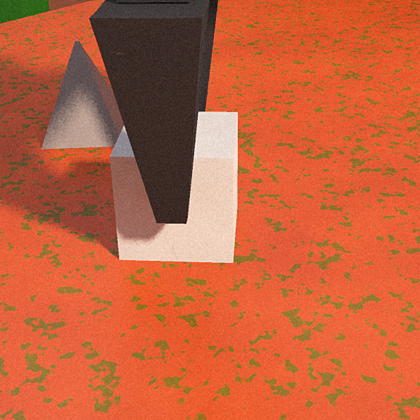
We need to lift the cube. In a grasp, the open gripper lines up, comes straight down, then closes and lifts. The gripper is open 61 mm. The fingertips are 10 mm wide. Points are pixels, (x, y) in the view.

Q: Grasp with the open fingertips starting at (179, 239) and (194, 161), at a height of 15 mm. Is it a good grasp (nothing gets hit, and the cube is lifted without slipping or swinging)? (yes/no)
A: yes
